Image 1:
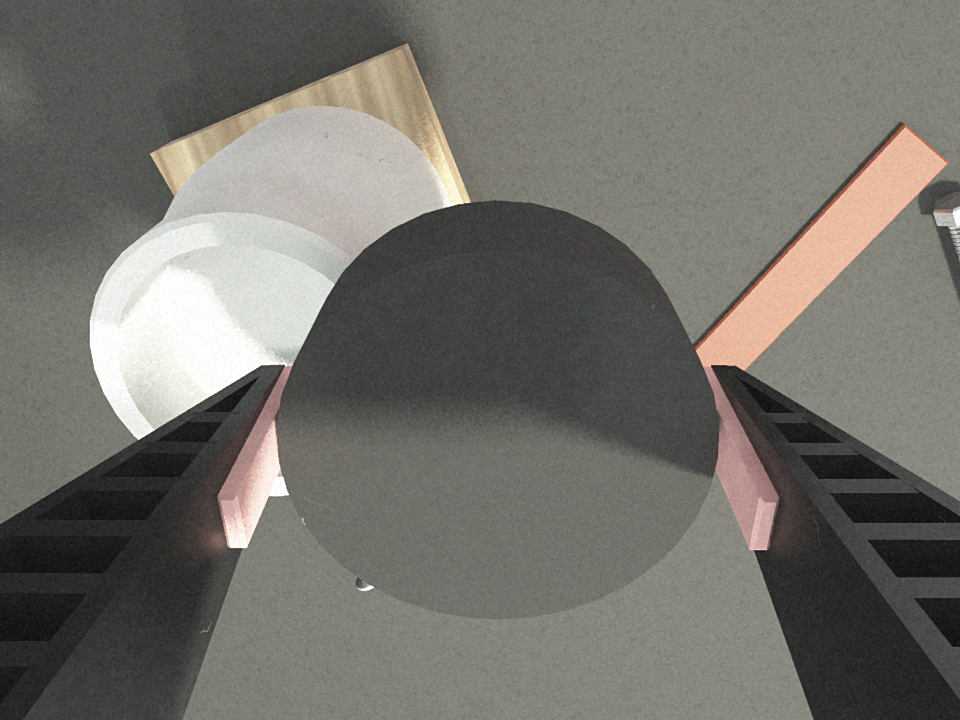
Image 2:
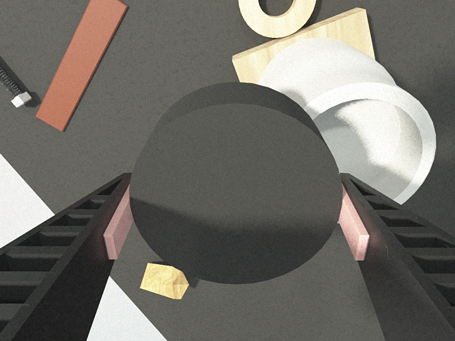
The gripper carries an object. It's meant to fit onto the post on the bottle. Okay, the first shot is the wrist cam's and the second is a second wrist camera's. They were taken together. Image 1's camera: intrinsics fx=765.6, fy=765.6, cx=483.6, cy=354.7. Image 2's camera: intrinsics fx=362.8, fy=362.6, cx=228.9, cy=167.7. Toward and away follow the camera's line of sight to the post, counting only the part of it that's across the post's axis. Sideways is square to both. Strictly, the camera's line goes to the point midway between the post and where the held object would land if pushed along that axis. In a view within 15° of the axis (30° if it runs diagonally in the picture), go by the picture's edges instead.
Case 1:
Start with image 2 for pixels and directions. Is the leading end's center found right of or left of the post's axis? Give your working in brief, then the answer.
Leading end at [235, 170], post at [355, 161]
Gap along the axis ≈ 5.2 mm
Pushed straight on, it lands at [235, 163]
Its miss has a component of 115.0 px left
Scale that way ≈ 2.94 px/mm
Offset = 115.0 / 2.94 = 39.1 mm
So: left
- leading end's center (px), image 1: [496, 381]
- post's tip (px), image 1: [250, 370]
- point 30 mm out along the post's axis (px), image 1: [186, 478]
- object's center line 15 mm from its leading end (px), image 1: [496, 433]
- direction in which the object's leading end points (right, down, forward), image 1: [0.01, -0.46, 0.89]
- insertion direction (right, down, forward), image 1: [0.01, -0.46, 0.89]
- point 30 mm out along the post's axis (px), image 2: [388, 210]
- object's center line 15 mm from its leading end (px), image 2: [235, 194]
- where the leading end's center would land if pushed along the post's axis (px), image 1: [496, 366]
